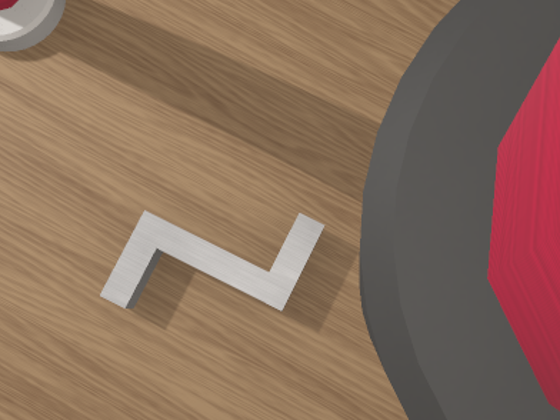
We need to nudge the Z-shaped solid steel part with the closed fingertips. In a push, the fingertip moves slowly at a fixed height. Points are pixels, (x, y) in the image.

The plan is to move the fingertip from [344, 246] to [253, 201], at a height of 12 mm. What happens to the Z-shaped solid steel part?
It slides, and turns counterclockwise by about 30° (seen from above).

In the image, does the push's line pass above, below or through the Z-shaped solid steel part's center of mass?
Above it

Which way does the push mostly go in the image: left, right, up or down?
left
